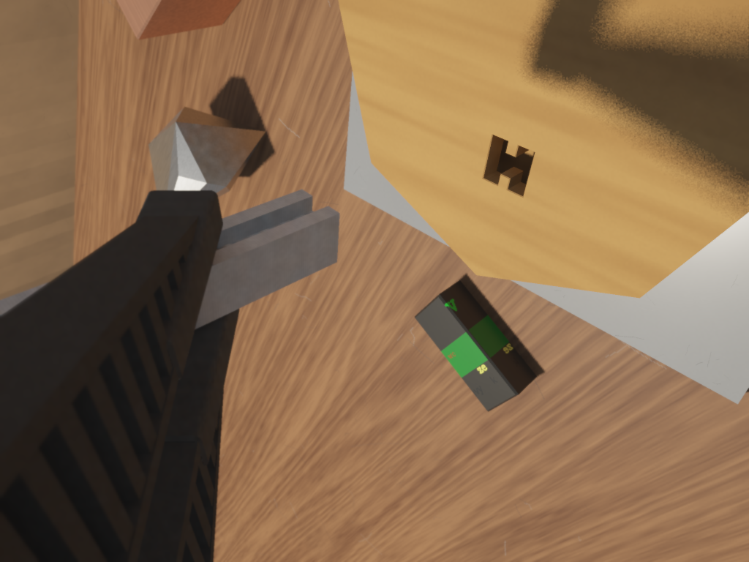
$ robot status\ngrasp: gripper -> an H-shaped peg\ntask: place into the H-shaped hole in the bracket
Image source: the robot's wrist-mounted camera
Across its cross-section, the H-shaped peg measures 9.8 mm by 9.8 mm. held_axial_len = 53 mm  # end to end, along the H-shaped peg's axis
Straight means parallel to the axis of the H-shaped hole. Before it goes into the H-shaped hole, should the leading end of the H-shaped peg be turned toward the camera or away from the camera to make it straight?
away
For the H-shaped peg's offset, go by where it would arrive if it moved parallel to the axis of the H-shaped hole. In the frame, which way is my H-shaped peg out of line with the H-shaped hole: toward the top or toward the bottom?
top
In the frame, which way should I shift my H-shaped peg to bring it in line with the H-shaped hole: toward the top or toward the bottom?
bottom
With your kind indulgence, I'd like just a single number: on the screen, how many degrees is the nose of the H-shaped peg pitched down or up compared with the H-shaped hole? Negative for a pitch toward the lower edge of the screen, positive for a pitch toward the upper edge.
-2°
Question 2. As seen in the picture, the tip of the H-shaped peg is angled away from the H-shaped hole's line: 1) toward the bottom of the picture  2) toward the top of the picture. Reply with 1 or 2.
1
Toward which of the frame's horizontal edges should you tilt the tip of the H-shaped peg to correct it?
Toward the top edge
